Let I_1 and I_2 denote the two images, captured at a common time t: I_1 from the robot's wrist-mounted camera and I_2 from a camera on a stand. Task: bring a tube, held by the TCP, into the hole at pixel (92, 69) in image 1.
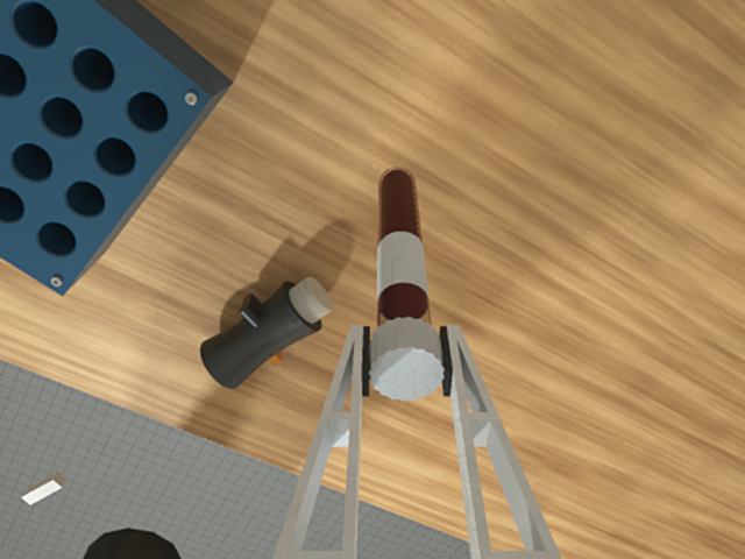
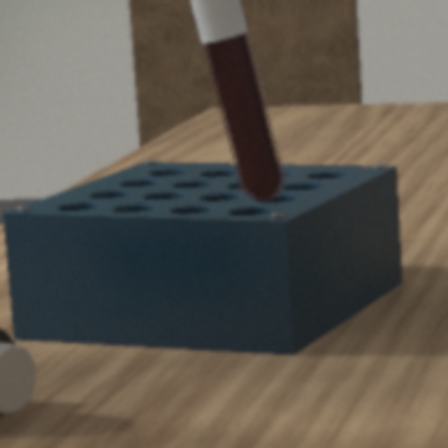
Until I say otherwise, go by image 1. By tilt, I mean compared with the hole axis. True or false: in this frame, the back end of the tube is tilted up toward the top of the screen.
False
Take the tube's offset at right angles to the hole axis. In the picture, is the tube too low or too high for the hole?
It's too low in the picture.
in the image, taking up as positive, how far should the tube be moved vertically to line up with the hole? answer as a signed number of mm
+37 mm
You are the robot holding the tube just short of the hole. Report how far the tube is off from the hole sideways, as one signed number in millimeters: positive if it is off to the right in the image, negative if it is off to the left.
+113 mm
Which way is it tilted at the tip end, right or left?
right
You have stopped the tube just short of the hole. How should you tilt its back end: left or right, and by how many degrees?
Right, 3°
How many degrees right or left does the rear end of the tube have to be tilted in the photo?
3° right.
